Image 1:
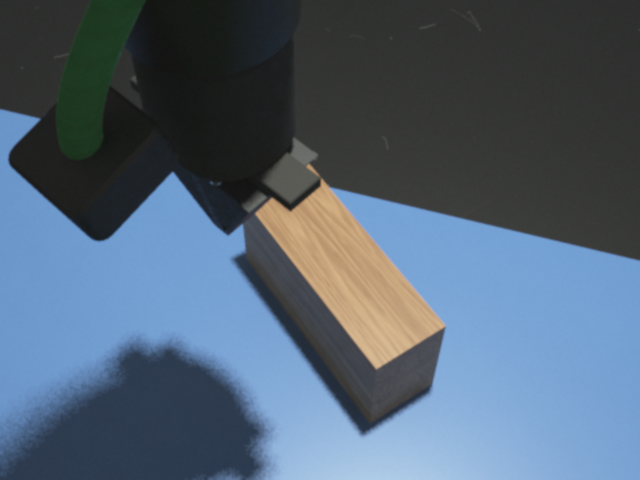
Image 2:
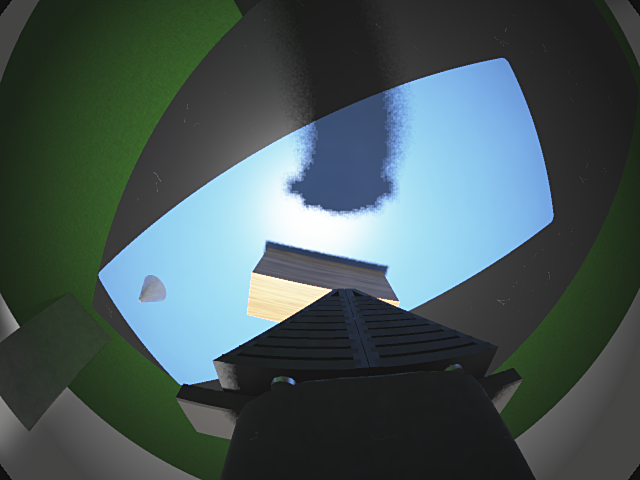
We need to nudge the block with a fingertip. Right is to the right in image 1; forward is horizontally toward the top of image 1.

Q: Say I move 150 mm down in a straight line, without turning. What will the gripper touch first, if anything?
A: Nothing
